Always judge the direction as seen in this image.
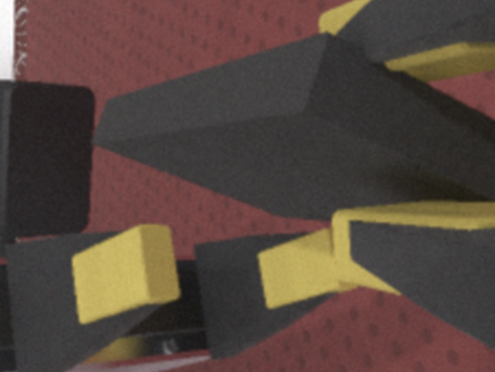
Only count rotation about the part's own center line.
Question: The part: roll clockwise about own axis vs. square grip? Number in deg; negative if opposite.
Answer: 24
